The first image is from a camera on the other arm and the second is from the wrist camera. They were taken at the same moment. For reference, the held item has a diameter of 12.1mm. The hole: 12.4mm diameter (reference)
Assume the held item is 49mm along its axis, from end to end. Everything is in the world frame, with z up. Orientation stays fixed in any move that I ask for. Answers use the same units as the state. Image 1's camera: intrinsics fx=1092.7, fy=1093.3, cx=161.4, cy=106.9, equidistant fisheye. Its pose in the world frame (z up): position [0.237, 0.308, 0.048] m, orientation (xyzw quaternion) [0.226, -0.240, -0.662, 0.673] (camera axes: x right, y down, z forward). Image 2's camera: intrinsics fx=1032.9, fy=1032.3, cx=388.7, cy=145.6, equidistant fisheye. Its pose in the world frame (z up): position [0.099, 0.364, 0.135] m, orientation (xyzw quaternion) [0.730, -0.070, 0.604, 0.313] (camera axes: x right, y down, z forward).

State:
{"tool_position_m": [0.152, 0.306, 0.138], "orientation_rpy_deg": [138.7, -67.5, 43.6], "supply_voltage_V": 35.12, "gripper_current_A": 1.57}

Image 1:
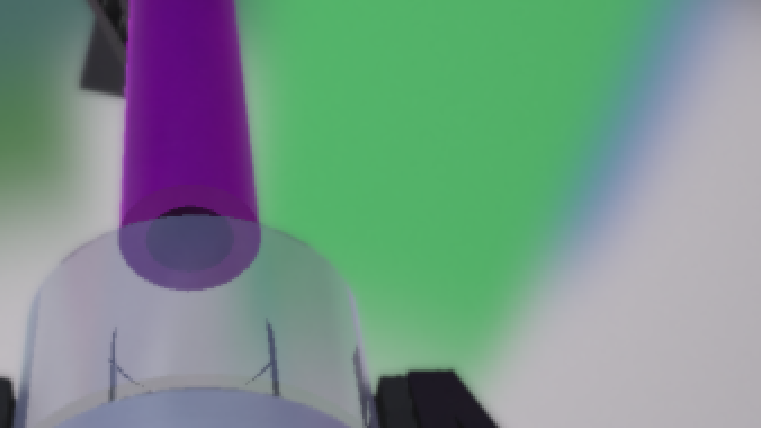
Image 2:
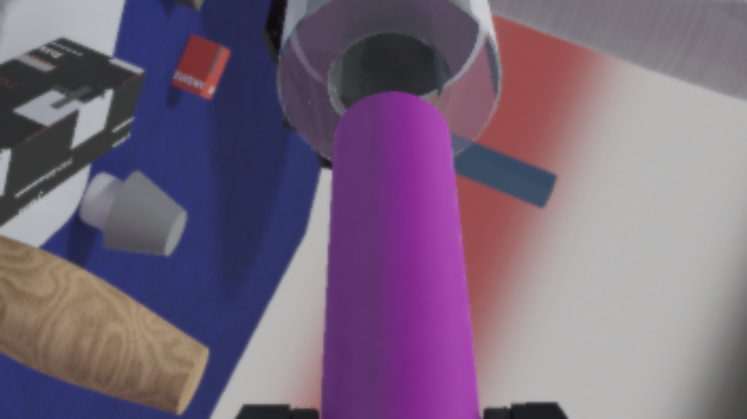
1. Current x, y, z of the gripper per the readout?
[0.152, 0.306, 0.138]

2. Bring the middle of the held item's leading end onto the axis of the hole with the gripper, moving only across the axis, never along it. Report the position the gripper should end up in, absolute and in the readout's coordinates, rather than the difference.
[0.152, 0.306, 0.138]
